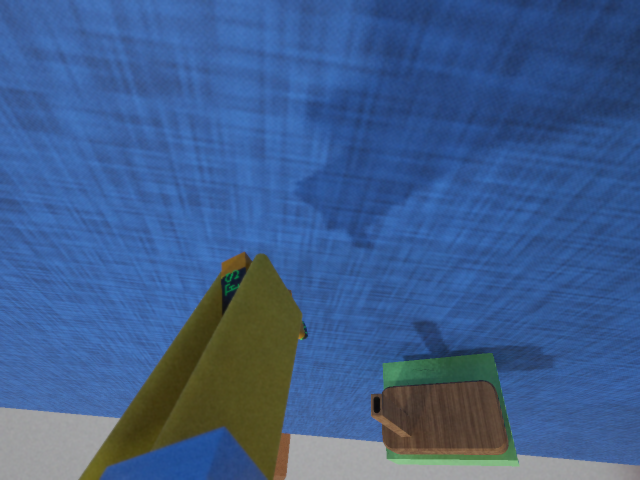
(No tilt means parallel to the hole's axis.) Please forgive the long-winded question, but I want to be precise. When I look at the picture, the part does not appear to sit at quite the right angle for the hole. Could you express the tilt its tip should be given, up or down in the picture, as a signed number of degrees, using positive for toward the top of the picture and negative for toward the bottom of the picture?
-3°
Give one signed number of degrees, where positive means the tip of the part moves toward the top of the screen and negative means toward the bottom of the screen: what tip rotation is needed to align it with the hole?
-3
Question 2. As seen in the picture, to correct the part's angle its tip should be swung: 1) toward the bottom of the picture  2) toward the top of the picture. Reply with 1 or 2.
1
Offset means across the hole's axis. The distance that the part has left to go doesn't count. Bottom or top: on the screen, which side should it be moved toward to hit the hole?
bottom
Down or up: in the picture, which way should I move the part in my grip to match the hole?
down
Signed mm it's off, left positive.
0.9 mm
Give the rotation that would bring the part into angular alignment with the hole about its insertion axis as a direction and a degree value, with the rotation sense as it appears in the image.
clockwise 14 deg
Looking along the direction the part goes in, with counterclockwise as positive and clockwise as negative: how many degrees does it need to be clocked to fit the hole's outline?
-14°
